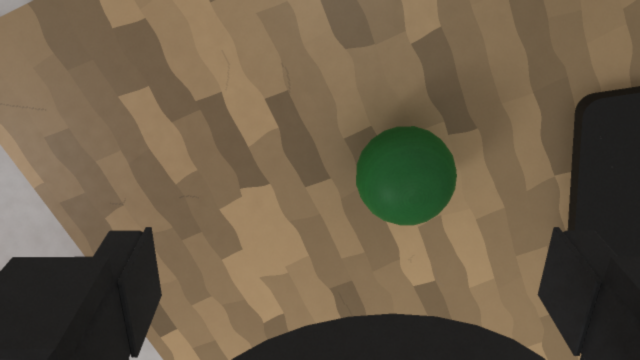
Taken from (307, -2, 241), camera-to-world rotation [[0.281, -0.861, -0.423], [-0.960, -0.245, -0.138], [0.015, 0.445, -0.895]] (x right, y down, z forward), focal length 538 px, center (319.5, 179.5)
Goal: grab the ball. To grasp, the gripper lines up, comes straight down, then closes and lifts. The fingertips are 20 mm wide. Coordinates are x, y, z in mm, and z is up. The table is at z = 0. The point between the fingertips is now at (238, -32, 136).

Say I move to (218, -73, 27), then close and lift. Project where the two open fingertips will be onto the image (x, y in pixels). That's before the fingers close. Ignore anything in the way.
(305, 177) and (512, 177)

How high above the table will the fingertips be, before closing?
27 mm

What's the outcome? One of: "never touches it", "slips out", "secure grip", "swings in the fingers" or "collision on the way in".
secure grip

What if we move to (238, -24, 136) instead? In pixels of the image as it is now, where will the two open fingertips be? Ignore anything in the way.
(126, 254) and (517, 254)
